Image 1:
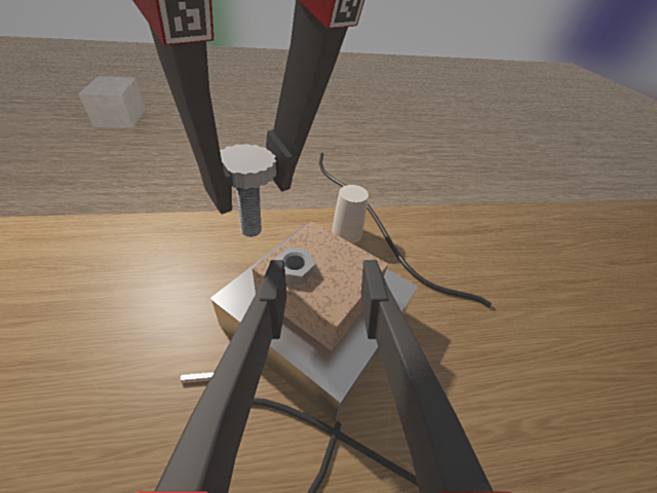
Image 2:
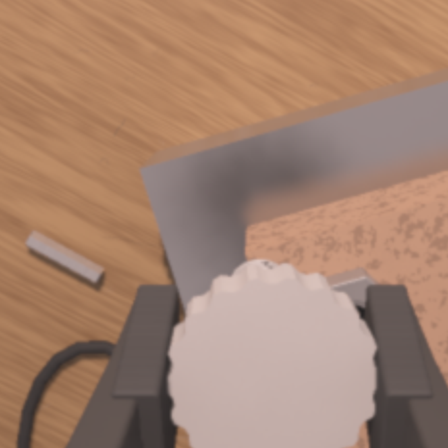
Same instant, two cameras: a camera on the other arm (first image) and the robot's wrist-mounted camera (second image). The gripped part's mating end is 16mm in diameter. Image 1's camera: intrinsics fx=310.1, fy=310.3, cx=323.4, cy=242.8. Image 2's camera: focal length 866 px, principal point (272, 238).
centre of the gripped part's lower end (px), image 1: (251, 230)
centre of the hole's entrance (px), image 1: (295, 260)
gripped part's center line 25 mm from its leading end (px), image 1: (249, 204)
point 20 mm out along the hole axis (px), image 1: (295, 244)
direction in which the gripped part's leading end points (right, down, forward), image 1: [-0.10, 0.73, 0.68]
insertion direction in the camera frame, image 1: [-0.07, 0.71, 0.70]
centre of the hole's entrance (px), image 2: (350, 334)
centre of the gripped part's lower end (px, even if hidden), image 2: (260, 289)
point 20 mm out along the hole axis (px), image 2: (357, 358)
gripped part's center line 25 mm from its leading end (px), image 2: (264, 319)
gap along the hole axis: 30 mm
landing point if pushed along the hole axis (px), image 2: (259, 259)
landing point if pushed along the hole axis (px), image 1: (254, 257)
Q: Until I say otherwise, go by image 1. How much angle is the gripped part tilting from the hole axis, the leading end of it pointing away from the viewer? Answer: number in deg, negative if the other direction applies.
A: -1.5
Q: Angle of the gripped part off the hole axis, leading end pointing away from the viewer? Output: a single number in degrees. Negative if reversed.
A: -1.5
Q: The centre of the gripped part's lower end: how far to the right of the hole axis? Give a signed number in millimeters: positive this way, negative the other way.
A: -33
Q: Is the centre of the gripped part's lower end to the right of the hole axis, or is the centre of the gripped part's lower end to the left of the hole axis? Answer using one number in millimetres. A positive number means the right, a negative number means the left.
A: -33
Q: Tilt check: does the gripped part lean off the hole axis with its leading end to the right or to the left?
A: left
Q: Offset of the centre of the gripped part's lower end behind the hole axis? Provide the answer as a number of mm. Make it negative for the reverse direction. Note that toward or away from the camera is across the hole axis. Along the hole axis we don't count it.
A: 7
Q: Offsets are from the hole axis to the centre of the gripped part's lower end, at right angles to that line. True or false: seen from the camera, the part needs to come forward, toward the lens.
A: True
